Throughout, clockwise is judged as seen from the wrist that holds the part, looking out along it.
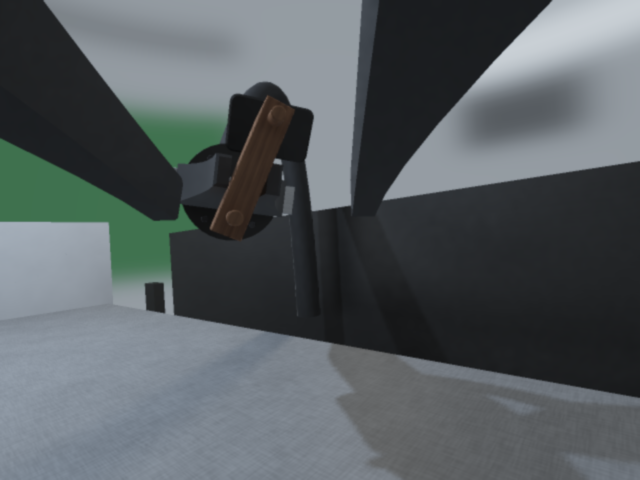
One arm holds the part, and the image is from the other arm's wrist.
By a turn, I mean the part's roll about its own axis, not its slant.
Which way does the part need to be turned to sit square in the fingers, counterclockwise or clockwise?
Clockwise
